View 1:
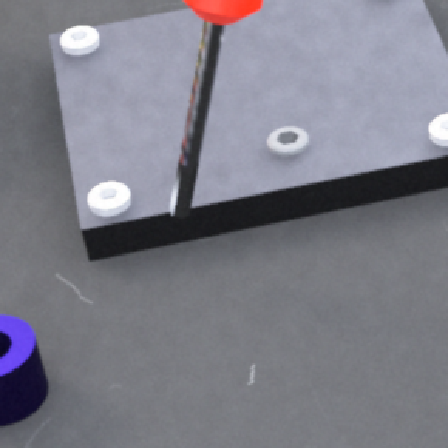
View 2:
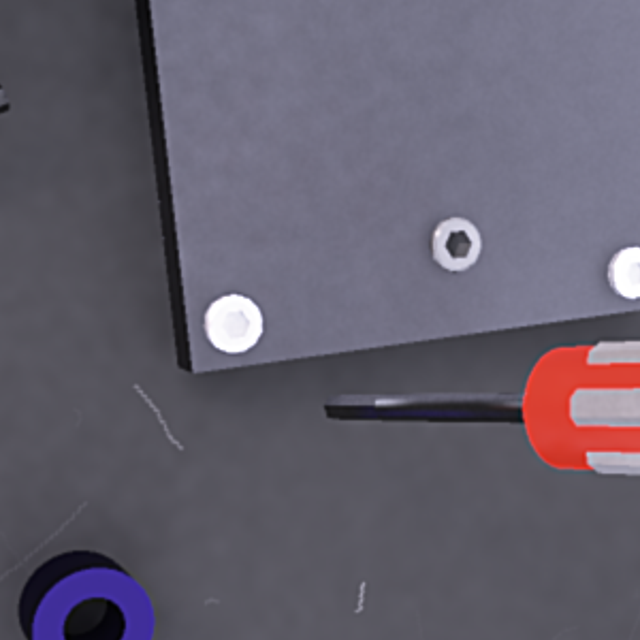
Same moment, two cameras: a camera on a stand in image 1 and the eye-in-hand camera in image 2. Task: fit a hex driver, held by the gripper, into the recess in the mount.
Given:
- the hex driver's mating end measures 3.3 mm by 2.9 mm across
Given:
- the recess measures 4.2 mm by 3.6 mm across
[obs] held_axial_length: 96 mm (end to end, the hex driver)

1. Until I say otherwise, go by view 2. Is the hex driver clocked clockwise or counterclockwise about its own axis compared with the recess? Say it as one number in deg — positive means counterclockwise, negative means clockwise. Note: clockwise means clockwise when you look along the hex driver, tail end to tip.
-18

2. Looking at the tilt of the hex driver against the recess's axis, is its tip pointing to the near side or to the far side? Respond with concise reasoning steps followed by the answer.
If it were straight, the hex driver would be seen about 22° from end-on
It's seen about 39° from end-on
Its tail end leans 39 - 22 = 17° to the far side, so its tip points to the near side
So: near side

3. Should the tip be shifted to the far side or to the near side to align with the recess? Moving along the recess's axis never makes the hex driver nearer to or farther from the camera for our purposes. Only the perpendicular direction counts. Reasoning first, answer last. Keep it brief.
View 2: tip at (332, 407), recess at (458, 244)
View 1: tip at (179, 213), recess at (287, 137)
Let g be the gap along the axis, d the offset away from view 2's camera, and s the offset downward in view 2
s ≈ 23.5 mm
In view 2 it looks -15.0 mm out along the axis: 0.44 g + 0.89 d - 0.13 s = -15.0
In view 1 it looks -9.6 mm out along the axis: 0.81 g - 0.11 d - 0.58 s = -9.6
Solving: g = 3.0 mm, d = -14.9 mm
So: far side

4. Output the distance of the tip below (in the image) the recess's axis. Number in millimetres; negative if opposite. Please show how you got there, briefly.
Tip at (332, 407), recess at (458, 244)
Gap along the axis ≈ 2.9 mm
Pushed straight in, it lands at (324, 404)
Its miss has a component of 180.5 px toward the bottom of the picture
Scale that way ≈ 7.69 px/mm
Offset = 180.5 / 7.69 = 23.5 mm
So: 23.5

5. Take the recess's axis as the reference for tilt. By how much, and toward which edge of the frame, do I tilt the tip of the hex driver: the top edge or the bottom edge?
9° toward the top edge
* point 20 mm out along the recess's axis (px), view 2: (532, 248)
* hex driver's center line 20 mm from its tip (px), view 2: (441, 407)
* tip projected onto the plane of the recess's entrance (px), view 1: (182, 227)

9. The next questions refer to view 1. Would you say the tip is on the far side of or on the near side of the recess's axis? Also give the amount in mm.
near side, 19.5 mm

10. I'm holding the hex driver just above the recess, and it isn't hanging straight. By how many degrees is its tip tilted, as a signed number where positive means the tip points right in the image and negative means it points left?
-18°

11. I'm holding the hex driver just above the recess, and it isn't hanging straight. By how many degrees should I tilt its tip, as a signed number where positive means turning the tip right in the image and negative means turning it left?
18°
